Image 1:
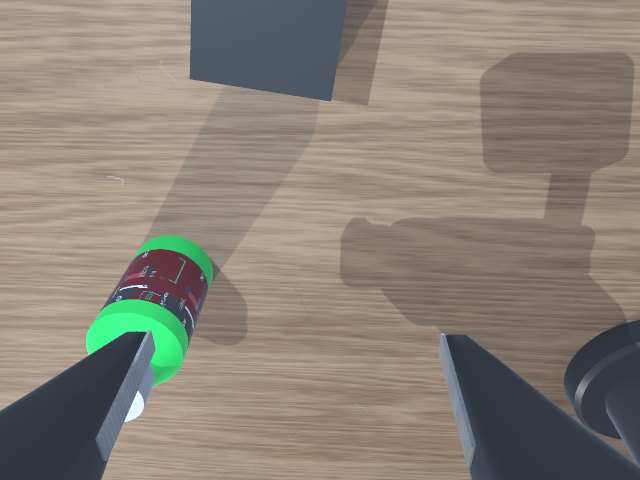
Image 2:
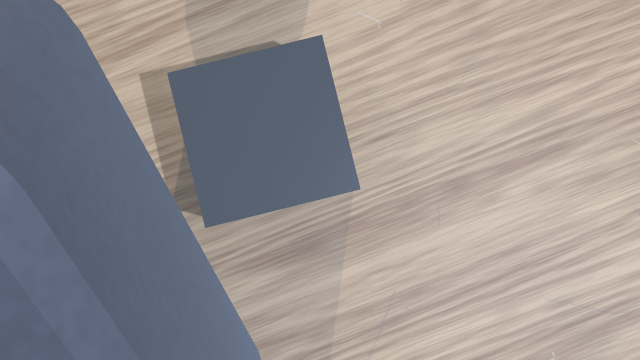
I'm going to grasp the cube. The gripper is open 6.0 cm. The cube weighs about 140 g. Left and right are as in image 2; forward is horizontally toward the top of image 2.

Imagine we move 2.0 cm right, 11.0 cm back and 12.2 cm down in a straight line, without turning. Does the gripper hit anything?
No.
